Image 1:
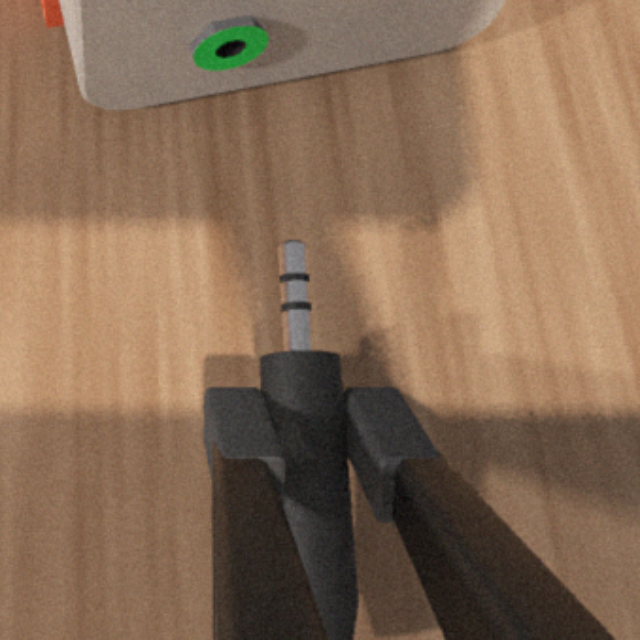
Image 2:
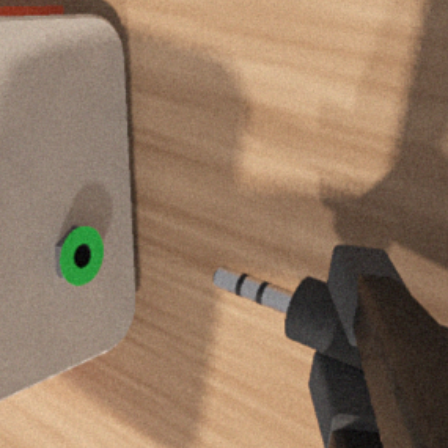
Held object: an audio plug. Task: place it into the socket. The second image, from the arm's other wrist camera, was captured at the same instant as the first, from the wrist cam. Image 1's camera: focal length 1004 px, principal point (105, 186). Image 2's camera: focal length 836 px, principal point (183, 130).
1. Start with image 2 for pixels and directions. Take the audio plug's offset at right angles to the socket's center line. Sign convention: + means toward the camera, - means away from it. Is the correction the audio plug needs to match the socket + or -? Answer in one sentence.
The correction is +.

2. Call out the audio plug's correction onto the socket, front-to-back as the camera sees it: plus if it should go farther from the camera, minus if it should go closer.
-2 mm

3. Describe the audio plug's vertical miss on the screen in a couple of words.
Too far up

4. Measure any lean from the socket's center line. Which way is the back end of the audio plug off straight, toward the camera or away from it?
Away from the camera, by 10°.

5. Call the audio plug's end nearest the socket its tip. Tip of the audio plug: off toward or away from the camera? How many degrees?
Toward, 10°

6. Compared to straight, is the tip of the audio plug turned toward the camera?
Yes

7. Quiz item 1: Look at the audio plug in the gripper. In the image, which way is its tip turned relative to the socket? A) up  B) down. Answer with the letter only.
A

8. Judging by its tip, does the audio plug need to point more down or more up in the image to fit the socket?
down
